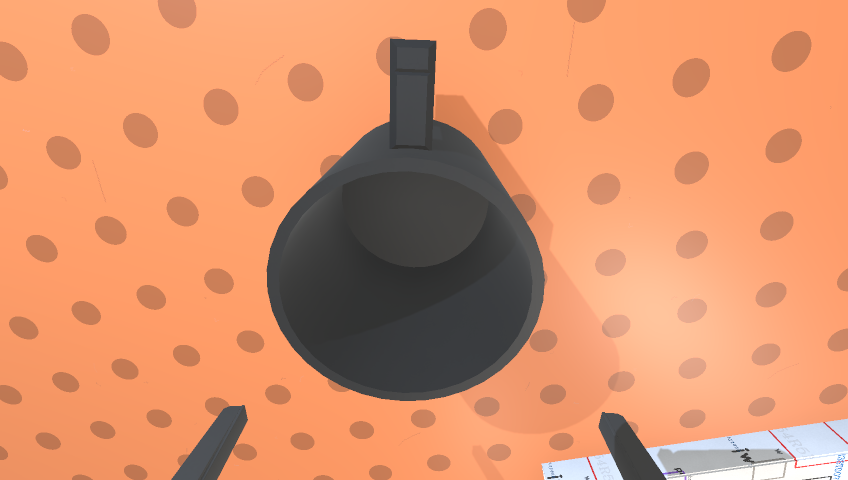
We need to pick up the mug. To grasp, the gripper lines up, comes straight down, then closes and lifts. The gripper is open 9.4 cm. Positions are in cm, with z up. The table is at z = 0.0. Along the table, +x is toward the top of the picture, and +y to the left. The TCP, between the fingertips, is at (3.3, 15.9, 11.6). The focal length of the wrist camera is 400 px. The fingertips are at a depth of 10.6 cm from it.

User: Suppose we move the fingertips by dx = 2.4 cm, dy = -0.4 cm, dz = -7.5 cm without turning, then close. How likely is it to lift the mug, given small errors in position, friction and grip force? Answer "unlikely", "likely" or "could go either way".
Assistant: could go either way

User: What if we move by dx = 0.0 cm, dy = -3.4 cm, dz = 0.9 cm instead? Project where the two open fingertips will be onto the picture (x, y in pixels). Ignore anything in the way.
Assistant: (370, 441) and (754, 449)

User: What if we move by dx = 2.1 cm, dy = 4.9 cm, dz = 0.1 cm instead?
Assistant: (32, 346) and (414, 353)

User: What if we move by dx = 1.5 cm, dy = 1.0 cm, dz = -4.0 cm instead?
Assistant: (258, 288) and (531, 293)

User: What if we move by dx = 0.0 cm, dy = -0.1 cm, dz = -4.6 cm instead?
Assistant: (301, 315) and (553, 319)

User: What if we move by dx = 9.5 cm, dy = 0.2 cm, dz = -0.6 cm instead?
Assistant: (161, 6) and (660, 14)

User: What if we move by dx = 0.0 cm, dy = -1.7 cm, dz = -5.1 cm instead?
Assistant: (346, 308) and (591, 312)

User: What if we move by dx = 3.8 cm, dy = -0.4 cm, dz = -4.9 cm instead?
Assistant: (300, 215) and (575, 219)
